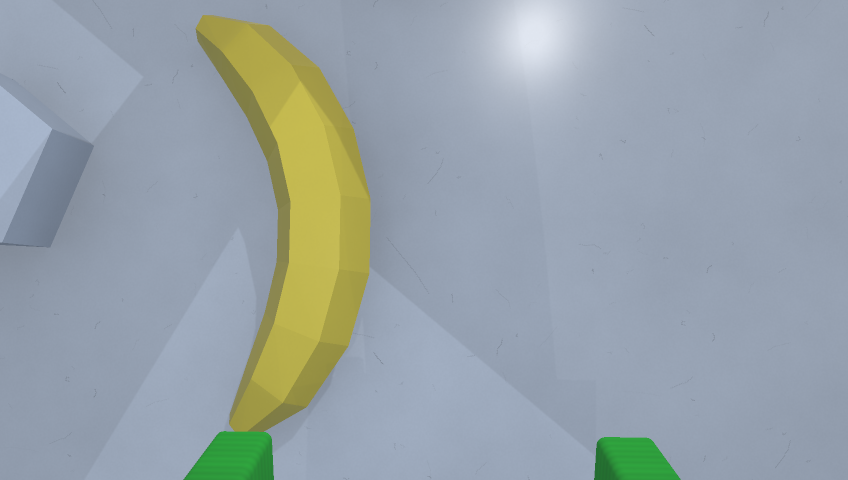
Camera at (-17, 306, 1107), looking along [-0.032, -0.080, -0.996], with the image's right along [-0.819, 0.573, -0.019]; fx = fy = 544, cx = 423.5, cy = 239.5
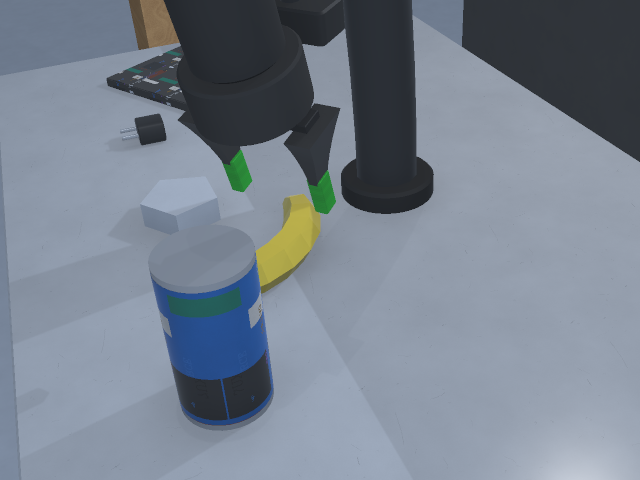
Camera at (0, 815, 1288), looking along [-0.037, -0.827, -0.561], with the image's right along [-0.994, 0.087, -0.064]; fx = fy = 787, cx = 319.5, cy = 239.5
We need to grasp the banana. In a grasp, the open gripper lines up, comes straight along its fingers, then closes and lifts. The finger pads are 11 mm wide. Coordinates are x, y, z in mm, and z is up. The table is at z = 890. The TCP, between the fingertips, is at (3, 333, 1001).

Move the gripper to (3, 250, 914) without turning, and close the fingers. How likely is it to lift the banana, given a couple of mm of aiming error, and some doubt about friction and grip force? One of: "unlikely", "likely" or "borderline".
borderline
